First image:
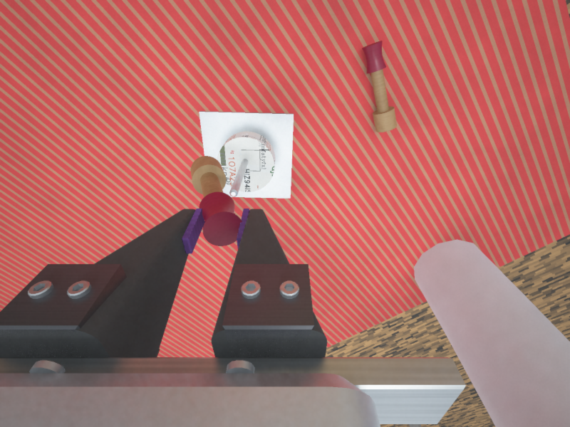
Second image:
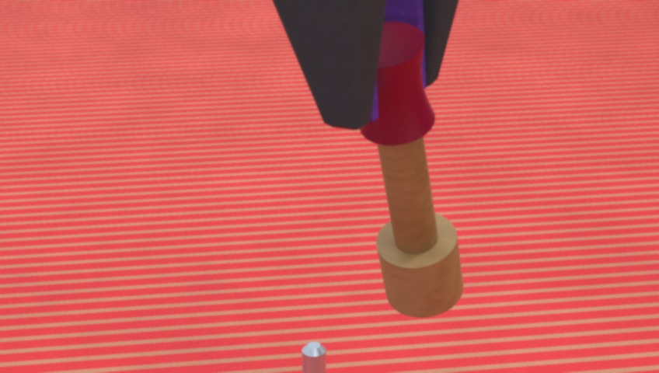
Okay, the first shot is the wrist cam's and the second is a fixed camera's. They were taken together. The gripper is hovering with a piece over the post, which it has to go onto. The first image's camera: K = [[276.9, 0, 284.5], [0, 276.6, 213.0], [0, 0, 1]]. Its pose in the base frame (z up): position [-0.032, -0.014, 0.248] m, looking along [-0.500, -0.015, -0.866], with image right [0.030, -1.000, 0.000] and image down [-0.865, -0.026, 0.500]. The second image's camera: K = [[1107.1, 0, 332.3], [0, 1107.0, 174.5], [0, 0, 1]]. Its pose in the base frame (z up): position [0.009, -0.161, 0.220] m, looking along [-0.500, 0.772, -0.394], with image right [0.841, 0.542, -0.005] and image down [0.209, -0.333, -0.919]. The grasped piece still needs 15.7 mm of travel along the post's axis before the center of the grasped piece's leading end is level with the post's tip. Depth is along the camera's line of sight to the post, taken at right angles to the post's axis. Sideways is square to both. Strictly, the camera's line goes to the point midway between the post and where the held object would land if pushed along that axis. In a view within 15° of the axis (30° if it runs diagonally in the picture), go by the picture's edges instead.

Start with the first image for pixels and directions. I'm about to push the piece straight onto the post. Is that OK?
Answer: Not yet. Swing the piece's tail end 16° left and 10° away from the camera, pivoting on its leading end. Move the piece 20.0 mm right and 14.2 mm away from the camera. Then guide it straight on.
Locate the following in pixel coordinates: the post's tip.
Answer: [233, 194]
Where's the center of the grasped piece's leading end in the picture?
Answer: [206, 170]
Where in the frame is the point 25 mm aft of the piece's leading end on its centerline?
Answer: [211, 187]
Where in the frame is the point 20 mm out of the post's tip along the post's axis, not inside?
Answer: [227, 209]
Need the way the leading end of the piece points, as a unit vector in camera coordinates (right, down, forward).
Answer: [-0.33, -0.46, 0.82]
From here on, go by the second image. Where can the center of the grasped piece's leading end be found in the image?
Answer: [424, 289]
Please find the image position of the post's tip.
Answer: [313, 345]
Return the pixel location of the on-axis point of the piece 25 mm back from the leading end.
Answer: [410, 205]
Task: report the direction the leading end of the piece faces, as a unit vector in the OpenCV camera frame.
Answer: [0.17, 0.75, 0.64]
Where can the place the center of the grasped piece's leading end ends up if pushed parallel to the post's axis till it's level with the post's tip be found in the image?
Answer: [422, 351]
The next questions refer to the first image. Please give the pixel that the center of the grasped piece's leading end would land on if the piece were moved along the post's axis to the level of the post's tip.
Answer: [212, 161]
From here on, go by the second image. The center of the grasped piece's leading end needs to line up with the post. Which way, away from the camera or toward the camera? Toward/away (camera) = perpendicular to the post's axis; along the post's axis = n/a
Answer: away
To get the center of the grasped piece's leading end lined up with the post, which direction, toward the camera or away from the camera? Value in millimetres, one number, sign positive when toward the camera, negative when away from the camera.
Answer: -1.8
